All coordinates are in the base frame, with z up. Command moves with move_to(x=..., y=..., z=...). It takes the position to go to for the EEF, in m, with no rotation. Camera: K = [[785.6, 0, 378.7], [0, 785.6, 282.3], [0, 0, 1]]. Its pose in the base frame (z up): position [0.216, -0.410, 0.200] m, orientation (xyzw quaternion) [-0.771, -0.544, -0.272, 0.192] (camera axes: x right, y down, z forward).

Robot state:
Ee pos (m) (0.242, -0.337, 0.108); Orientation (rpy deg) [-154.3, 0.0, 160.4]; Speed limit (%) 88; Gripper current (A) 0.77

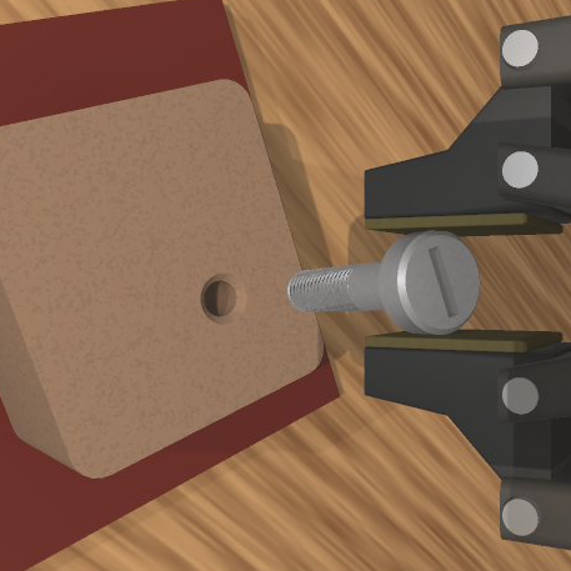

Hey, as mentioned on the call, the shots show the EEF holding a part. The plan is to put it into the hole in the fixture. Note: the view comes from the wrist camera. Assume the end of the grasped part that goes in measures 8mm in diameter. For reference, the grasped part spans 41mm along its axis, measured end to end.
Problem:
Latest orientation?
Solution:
[-154.3, 0.0, 160.4]

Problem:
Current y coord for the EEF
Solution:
-0.337
